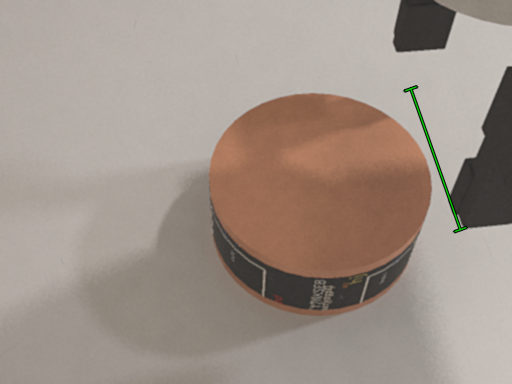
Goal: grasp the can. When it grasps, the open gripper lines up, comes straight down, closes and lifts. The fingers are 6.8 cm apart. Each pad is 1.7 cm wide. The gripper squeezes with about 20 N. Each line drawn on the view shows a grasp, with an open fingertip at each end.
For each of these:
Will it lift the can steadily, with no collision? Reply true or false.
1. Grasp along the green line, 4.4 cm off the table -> false
